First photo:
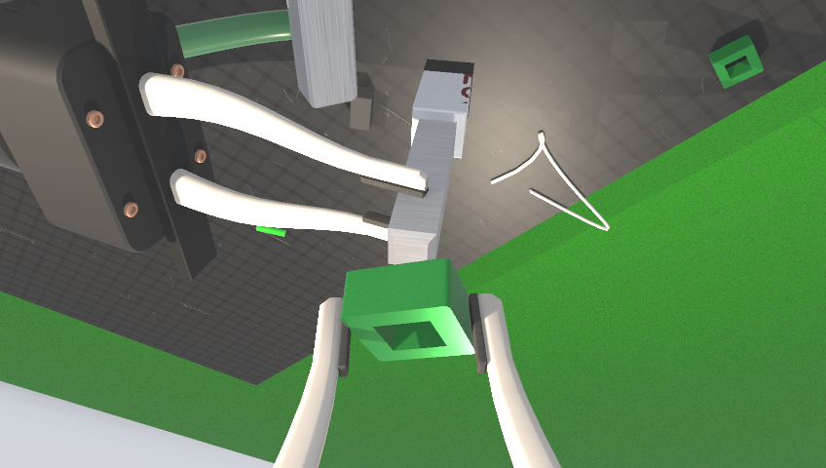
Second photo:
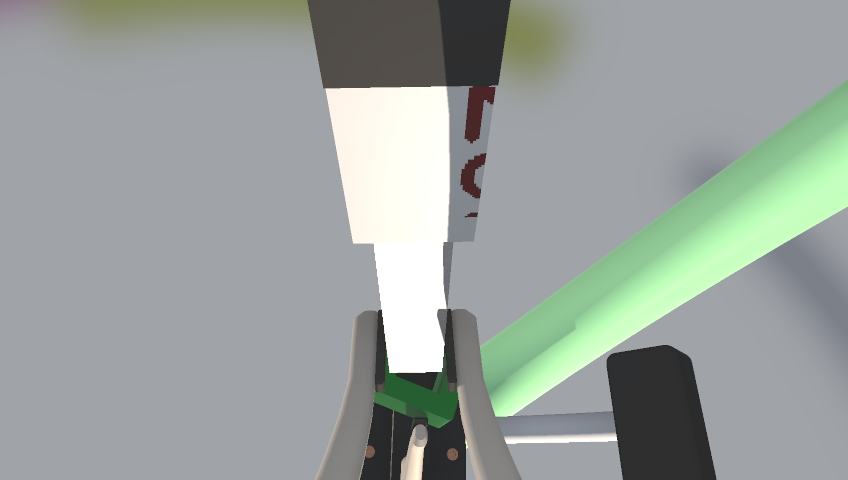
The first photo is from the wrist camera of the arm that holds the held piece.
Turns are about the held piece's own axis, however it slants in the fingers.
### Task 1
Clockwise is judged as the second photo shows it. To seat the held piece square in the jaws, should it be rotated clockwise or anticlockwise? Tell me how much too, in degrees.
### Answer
18 degrees anticlockwise
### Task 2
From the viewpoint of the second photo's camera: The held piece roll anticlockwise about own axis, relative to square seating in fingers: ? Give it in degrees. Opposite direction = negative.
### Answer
-18
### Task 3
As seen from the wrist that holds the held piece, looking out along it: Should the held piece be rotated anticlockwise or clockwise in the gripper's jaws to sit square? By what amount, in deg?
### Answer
18 degrees clockwise
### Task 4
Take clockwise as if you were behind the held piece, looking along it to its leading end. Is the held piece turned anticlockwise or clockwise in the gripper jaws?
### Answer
Anticlockwise
